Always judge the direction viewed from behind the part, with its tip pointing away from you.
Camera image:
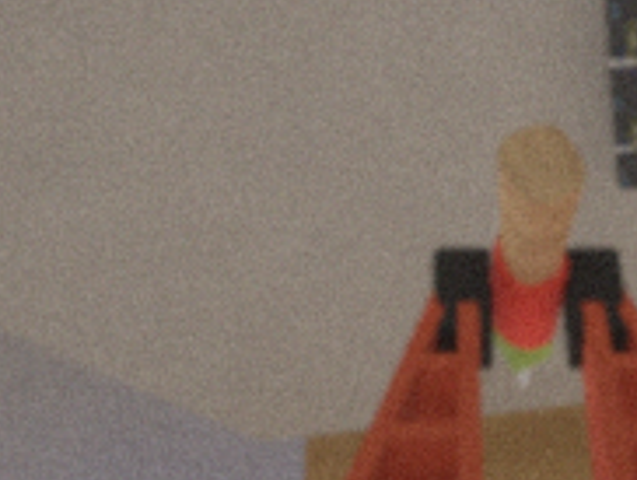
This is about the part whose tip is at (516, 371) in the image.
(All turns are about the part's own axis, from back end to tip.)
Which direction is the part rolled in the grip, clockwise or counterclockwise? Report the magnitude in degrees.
Counterclockwise, 27°
